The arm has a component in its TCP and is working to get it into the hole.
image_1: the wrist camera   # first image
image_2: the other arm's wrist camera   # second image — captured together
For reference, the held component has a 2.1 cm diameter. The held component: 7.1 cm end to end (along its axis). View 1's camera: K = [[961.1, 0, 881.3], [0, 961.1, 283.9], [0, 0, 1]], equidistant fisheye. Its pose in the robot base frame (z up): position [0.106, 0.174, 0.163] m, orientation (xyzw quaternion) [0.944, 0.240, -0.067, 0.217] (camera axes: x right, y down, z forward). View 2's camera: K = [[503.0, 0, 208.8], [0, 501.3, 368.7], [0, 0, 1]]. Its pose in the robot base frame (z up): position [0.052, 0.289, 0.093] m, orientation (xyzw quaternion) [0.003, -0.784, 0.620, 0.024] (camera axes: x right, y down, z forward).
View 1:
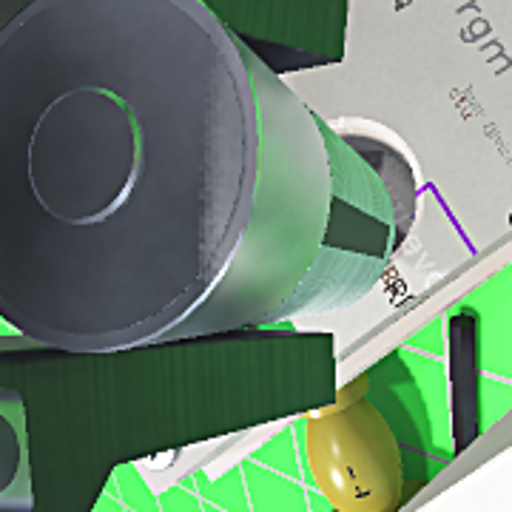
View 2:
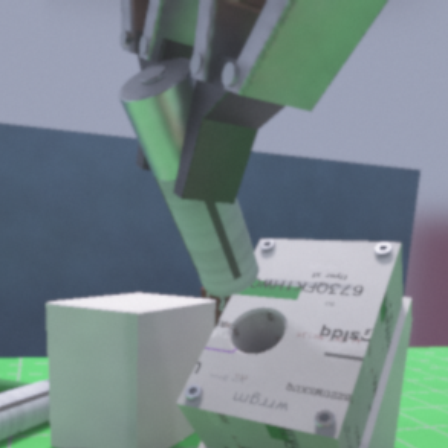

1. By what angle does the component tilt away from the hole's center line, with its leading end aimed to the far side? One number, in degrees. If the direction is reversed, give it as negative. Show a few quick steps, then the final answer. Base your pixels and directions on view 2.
Leading end at [231, 276]
50 mm back along its center line: [182, 149]
If it were straight, that would be at [182, 150]
The difference has a component of 1.0 px to the far side
At about 1.63 px/mm, that's 1.0 / 1.63 = 0.6 mm
Its rear end leans asin(0.6 / 50) = 1° that way, so its leading end points to the near side
Answer: -1
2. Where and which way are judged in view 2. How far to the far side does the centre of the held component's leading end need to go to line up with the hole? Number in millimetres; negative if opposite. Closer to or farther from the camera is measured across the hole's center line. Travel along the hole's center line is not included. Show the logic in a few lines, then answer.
Leading end at [231, 276], hole at [257, 330]
Gap along the axis ≈ 25.1 mm
Pushed straight in, it lands at [248, 322]
Its miss has a component of 10.8 px to the far side
Scale that way ≈ 1.82 px/mm
Offset = 10.8 / 1.82 = 5.9 mm
Answer: -5.9
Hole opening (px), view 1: [346, 198]
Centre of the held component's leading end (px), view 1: [315, 228]
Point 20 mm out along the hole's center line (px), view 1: [324, 182]
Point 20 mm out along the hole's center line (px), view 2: [243, 294]
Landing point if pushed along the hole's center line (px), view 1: [345, 240]
